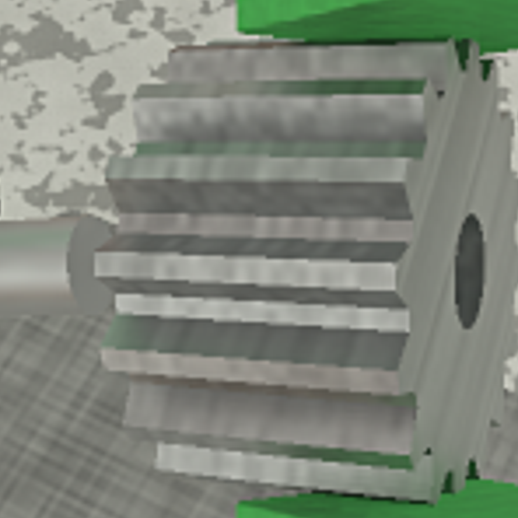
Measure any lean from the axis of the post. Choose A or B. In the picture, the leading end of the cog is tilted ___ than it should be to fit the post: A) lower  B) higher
B

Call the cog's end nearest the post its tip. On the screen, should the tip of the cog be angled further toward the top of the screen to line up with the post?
No

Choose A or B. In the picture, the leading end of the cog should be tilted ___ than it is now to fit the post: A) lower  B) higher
A
